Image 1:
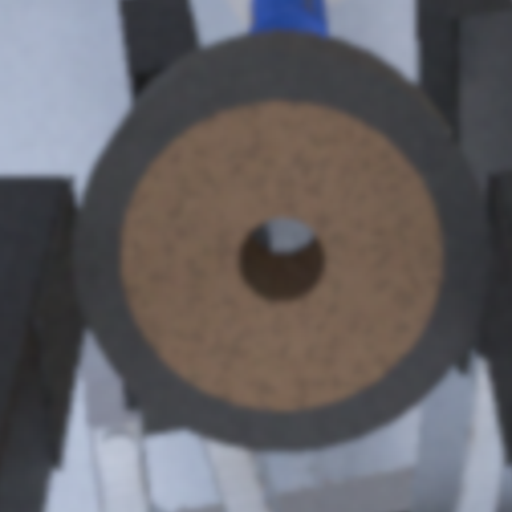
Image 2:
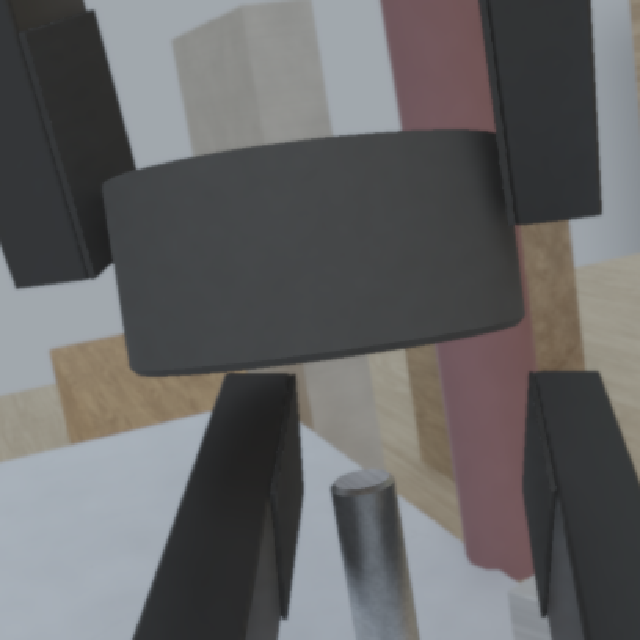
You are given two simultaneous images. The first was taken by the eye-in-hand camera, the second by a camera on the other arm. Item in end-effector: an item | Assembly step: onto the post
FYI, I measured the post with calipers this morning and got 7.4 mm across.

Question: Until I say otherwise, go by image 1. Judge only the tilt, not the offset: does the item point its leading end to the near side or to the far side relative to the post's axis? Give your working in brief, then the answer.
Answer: If it were straight, the item would be seen about 24° from end-on
It's seen about 14° from end-on
Its back end leans 24 - 14 = 10° to the near side, so its leading end points to the far side
Final answer: far side

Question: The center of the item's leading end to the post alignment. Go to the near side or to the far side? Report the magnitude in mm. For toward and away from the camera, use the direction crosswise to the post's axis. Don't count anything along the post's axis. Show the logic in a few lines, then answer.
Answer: Image 1: leading end at [282, 213], post at [293, 177]
Image 2: leading end at [331, 347], post at [361, 478]
Let g be the gap along the axis, d the offset away from image 1's camera, and s the offset to the right in image 1
s ≈ -1.4 mm
In image 1 it looks 4.2 mm out along the axis: 0.38 g + 0.93 d + 0.01 s = 4.2
In image 2 it looks 14.9 mm out along the axis: 0.94 g - 0.32 d - 0.07 s = 14.9
Solving: g = 15.2 mm, d = -1.7 mm
Final answer: far side, 1.7 mm

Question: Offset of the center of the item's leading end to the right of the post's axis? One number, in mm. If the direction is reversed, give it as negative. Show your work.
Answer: Leading end at [282, 213], post at [293, 177]
Gap along the axis ≈ 15.1 mm
Pushed straight on, it lands at [282, 165]
Its miss has a component of 10.6 px left
Scale that way ≈ 7.84 px/mm
Offset = 10.6 / 7.84 = 1.4 mm
Final answer: -1.4

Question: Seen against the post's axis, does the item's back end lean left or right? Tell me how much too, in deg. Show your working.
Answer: Leading end at [282, 213]
20 mm back along its center line: [281, 261]
If it were straight, that would be at [283, 290]
The difference has a component of 1.6 px left
At about 9.68 px/mm, that's 1.6 / 9.68 = 0.2 mm
Its back end leans asin(0.2 / 20) = 1° that way, so its leading end points right
Final answer: left, 1°
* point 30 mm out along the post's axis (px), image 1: [296, 282]
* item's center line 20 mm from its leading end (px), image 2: [306, 165]
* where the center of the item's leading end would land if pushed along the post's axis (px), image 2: [352, 474]
